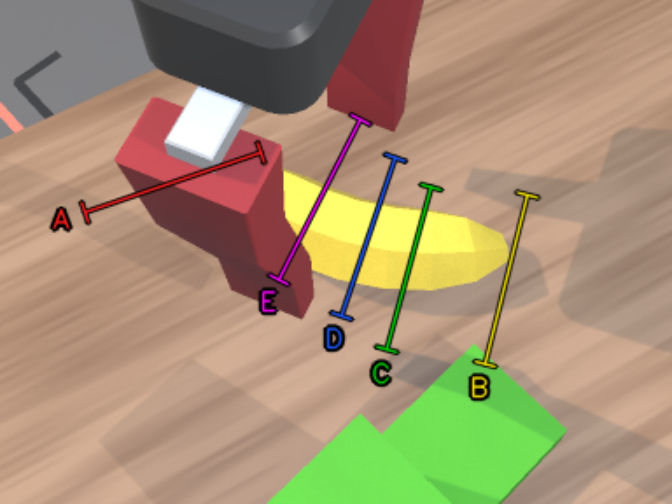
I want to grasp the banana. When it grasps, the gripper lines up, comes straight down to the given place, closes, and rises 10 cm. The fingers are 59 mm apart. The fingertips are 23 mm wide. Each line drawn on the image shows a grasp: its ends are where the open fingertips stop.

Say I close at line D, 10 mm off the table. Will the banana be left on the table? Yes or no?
No
